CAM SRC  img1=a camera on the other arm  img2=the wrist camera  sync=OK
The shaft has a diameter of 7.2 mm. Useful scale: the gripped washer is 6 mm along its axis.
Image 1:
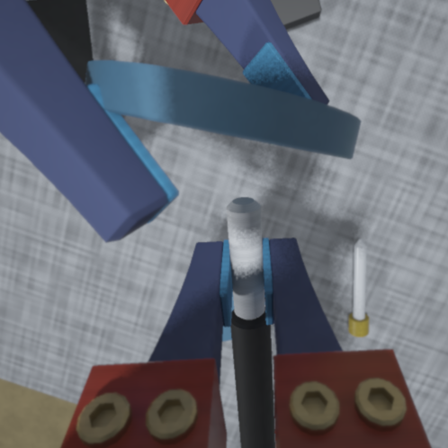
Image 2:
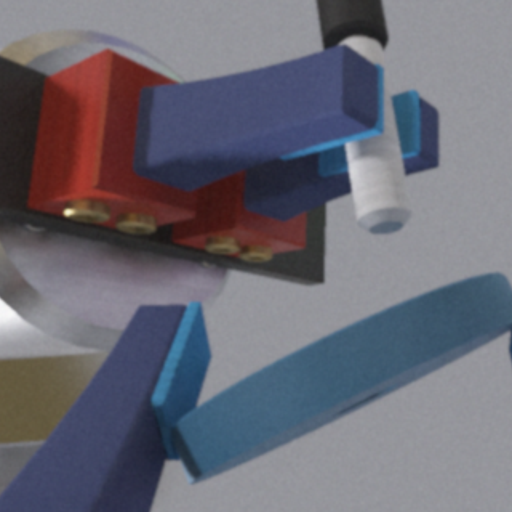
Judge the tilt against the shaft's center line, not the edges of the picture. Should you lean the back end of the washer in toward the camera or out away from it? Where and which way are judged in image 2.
toward

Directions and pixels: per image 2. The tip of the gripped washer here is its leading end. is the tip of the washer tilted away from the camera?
no

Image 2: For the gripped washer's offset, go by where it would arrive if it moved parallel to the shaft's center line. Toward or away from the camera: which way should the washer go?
Toward the camera

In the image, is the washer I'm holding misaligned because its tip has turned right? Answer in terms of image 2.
No

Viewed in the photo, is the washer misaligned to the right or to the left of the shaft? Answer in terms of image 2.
Left
